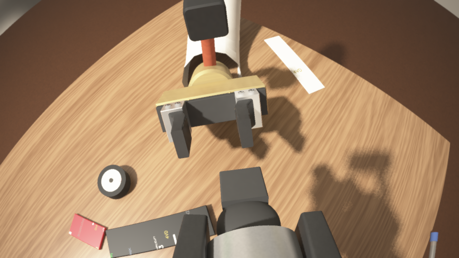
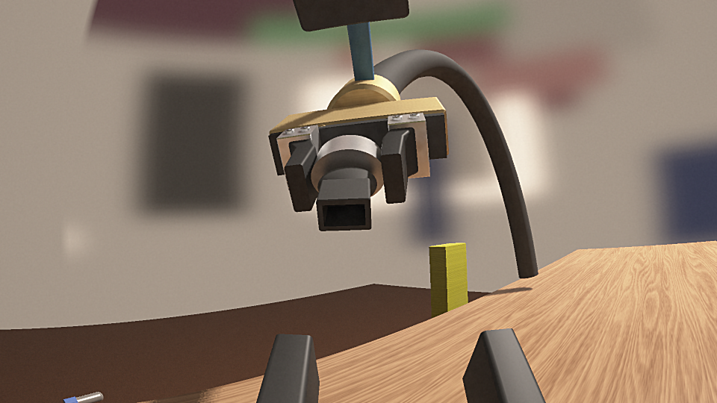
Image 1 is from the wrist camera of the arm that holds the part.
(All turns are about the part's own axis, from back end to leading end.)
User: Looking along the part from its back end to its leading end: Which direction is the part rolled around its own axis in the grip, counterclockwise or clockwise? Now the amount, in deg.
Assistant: Counterclockwise, 6°
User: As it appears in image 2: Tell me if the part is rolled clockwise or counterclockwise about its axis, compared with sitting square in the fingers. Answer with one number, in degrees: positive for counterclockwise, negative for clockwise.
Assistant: -6
